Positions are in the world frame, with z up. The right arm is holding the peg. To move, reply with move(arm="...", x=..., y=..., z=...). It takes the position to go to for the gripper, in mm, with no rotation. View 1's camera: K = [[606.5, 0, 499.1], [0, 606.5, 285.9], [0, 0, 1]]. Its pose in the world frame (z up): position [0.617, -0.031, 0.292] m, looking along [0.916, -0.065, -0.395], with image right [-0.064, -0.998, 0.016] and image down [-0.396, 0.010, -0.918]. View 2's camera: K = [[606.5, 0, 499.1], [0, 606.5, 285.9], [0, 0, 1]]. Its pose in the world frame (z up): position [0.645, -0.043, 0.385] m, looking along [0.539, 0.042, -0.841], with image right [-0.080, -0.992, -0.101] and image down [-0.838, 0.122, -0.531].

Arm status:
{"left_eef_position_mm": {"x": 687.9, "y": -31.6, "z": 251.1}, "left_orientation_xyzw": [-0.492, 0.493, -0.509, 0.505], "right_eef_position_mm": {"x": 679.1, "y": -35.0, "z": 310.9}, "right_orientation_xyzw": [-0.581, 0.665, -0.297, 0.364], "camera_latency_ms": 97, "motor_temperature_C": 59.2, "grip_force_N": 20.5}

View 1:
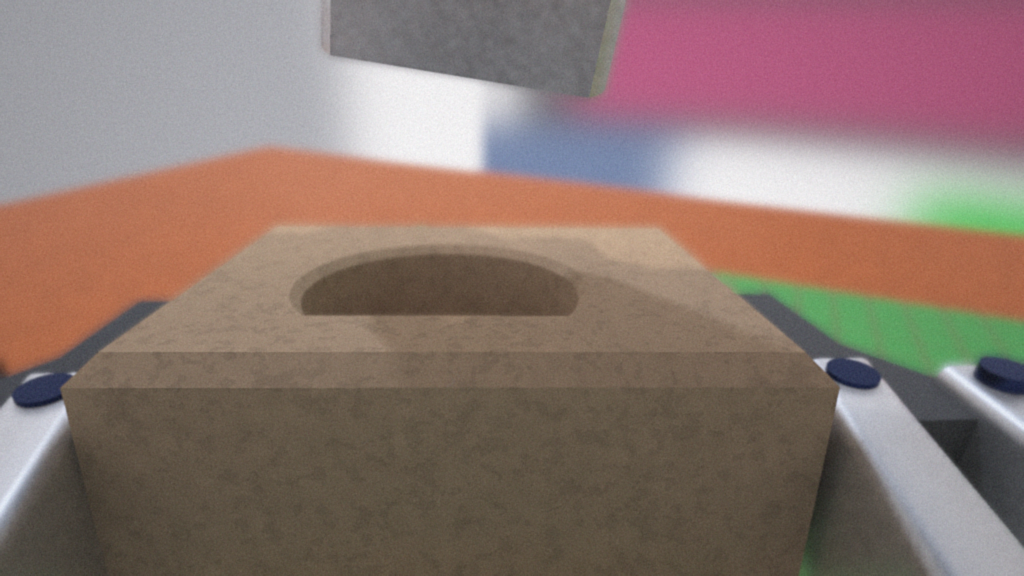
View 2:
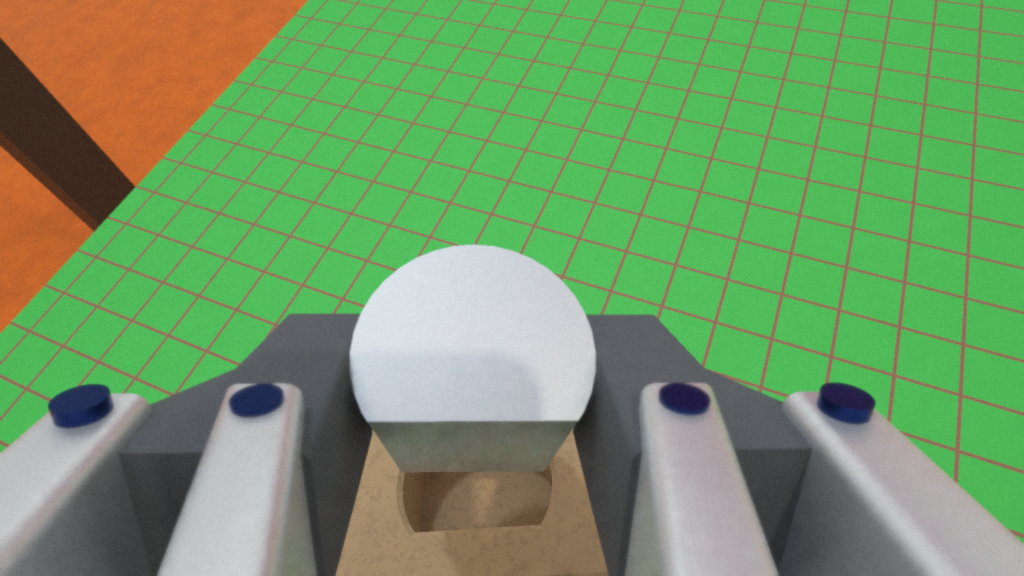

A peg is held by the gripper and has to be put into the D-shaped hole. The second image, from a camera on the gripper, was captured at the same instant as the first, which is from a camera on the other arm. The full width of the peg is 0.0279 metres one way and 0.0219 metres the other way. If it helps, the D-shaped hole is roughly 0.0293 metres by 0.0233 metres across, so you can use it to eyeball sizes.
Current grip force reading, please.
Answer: 20.5 N

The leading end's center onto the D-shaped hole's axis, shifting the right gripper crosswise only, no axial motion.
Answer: move(arm="right", x=677.2, y=-32.2, z=311.0)
